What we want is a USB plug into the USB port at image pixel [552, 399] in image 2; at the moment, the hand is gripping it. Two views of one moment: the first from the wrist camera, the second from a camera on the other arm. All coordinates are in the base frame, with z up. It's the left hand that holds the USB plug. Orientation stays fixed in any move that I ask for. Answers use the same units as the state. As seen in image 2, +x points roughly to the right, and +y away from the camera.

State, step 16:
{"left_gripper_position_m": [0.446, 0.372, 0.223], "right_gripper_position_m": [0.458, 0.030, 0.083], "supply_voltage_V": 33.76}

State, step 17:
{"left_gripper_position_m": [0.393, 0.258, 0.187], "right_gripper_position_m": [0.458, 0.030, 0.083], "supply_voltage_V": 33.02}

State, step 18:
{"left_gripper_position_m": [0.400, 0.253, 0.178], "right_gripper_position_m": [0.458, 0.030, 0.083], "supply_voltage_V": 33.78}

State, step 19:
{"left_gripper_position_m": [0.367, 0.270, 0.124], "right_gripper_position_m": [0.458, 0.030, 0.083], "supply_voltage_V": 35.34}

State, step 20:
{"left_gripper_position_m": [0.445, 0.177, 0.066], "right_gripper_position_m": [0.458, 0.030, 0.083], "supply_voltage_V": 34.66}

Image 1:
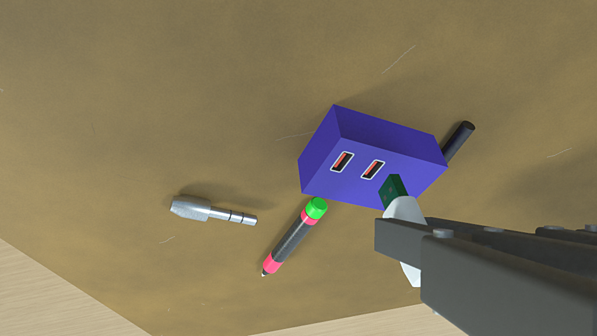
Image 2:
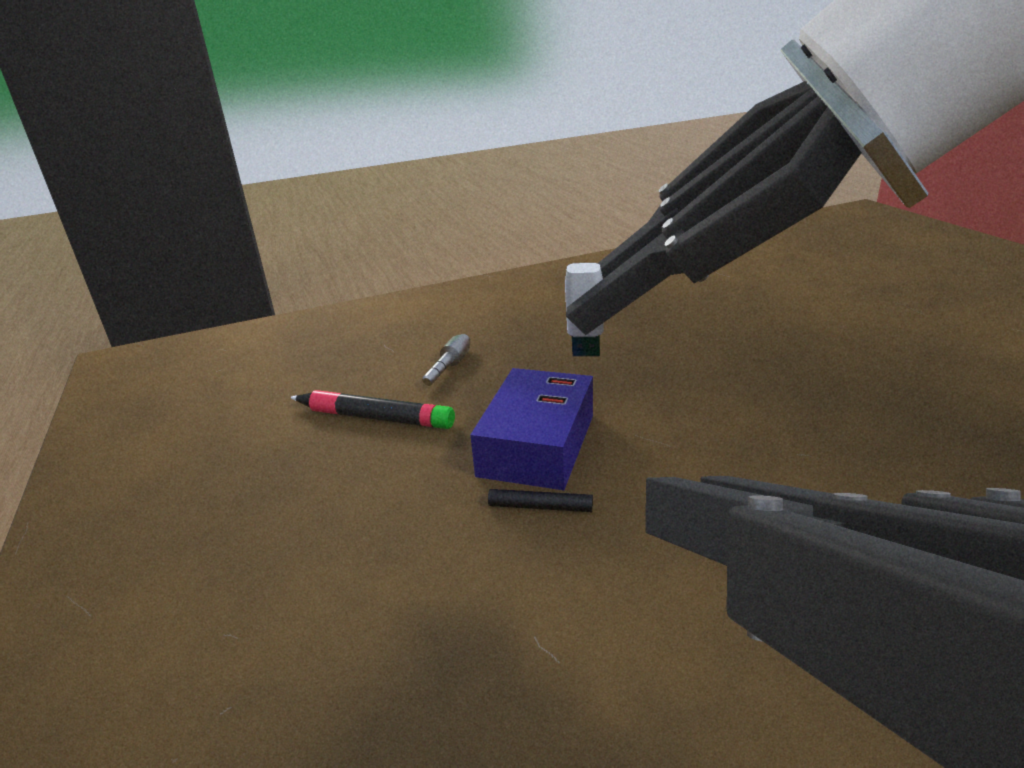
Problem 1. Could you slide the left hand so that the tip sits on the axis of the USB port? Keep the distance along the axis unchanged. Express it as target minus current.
[-0.016, -0.002, 0.000]
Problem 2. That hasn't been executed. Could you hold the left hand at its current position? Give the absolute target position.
[0.445, 0.177, 0.066]
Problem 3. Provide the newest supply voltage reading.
34.66 V
